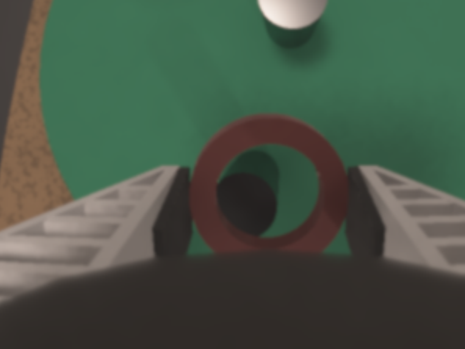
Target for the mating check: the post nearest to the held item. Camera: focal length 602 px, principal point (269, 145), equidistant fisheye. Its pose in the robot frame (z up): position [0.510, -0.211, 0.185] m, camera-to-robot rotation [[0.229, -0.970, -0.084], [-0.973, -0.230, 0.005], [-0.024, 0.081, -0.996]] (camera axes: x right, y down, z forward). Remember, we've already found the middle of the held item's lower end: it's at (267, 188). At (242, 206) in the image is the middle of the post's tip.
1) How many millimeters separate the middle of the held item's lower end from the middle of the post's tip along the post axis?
Can't tell exactly from nearly end-on: about 19 to 35 mm. A look from the side would help.
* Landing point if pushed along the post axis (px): (270, 173)
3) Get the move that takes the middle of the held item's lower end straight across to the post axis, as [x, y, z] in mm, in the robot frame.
[-9.9, 4.8, 0.0]
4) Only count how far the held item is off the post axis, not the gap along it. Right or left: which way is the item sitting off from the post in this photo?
right
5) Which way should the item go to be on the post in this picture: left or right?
left
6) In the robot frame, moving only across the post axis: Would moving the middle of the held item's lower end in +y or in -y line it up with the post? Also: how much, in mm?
+y, 4.8 mm
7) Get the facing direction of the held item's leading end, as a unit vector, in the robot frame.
[0.09, 0.12, -0.99]
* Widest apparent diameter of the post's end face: 69 px
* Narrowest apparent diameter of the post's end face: 67 px
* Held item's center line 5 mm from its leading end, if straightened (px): (266, 192)
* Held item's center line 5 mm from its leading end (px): (269, 195)
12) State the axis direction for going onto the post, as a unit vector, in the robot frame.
[0.00, 0.00, -1.00]
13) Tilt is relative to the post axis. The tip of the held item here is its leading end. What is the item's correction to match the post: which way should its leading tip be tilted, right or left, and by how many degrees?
Right, 6 degrees
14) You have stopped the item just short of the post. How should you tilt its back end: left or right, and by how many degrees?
Left, 6°
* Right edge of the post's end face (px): (277, 206)
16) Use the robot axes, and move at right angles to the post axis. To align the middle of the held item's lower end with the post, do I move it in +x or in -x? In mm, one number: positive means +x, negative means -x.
-9.9
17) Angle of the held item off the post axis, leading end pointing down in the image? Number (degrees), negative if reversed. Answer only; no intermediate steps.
-6
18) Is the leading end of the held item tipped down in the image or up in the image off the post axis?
Up
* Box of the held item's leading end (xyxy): [191, 113, 342, 259]
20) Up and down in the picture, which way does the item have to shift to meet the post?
Down
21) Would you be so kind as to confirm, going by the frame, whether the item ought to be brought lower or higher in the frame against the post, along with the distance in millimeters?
Lower, 8.6 mm
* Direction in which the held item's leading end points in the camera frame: [-0.08, -0.19, 0.98]
